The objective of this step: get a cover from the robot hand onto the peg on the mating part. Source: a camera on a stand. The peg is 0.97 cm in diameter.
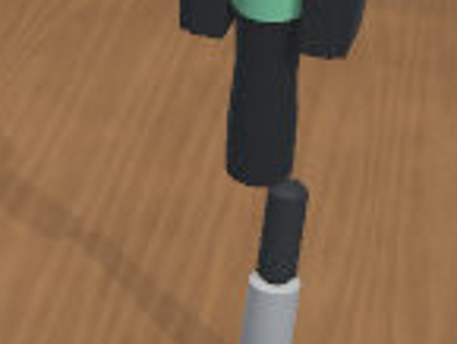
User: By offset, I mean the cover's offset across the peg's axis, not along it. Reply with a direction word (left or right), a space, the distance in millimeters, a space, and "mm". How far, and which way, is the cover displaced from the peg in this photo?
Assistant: left 7.6 mm
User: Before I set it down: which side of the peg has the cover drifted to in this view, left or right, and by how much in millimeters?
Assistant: Left, 7.6 millimeters
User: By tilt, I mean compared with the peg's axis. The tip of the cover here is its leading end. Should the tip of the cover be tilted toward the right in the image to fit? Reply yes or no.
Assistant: no
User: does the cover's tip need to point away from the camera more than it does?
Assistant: no
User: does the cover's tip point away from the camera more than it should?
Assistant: yes
